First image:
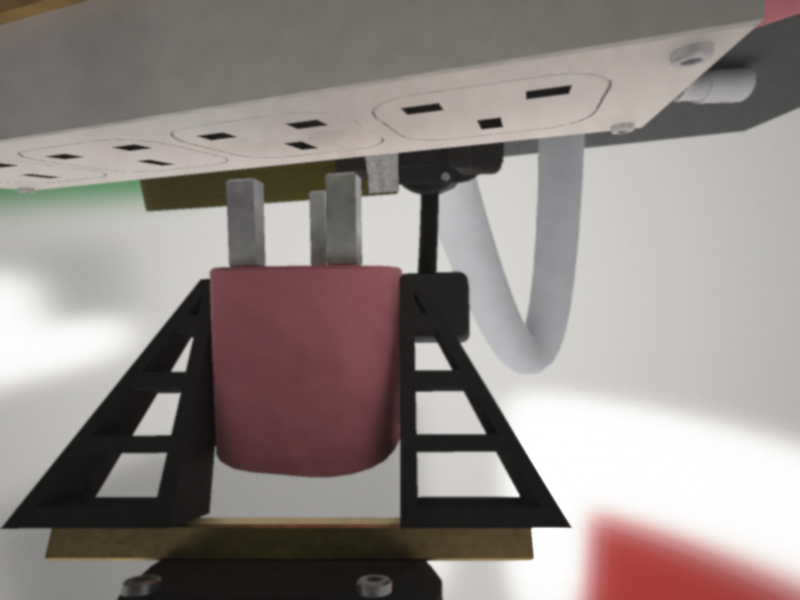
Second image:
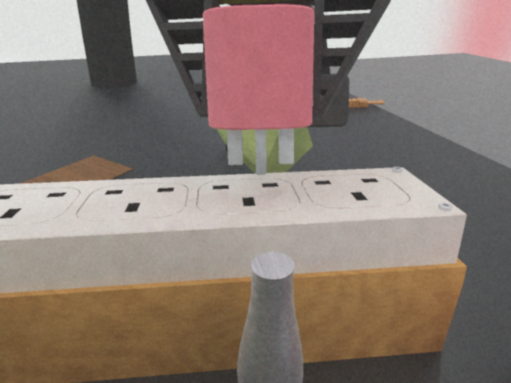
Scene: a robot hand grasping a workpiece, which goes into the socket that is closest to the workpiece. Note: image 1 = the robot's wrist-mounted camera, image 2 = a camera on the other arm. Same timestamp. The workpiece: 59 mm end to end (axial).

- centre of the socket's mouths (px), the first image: (285, 139)
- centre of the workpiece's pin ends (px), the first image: (311, 187)
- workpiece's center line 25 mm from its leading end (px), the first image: (313, 295)
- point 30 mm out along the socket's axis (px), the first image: (295, 268)
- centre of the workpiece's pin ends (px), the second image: (261, 168)
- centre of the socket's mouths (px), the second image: (247, 194)
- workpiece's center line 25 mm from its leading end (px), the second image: (260, 107)
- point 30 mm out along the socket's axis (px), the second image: (245, 124)
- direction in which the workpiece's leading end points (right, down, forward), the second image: [0.02, 0.96, 0.28]
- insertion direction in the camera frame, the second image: [0.01, 0.92, 0.38]
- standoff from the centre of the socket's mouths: 11 mm
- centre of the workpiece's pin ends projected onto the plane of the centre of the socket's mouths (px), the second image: (261, 193)
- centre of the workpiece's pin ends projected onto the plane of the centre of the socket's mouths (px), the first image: (307, 136)
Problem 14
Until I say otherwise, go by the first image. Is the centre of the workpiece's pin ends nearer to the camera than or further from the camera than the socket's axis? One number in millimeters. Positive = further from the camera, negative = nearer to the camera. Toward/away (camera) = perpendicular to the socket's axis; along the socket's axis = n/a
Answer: -3
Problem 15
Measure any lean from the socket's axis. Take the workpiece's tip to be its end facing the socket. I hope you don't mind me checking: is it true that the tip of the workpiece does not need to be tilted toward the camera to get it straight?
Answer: No
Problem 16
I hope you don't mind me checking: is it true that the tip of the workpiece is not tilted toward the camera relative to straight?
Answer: Yes
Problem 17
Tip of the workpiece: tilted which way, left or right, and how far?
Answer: 3.1° to the right
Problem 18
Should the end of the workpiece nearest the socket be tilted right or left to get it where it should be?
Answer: left
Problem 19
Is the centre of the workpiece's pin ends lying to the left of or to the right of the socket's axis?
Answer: right
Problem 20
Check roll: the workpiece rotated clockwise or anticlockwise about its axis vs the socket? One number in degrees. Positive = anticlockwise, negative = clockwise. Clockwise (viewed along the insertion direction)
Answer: -6.0
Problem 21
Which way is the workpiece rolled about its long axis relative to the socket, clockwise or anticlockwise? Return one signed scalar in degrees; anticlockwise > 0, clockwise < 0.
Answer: -6.0
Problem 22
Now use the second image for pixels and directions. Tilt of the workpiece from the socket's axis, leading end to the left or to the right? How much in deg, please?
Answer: 0.6° right
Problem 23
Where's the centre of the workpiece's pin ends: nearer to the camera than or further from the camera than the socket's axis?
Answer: further
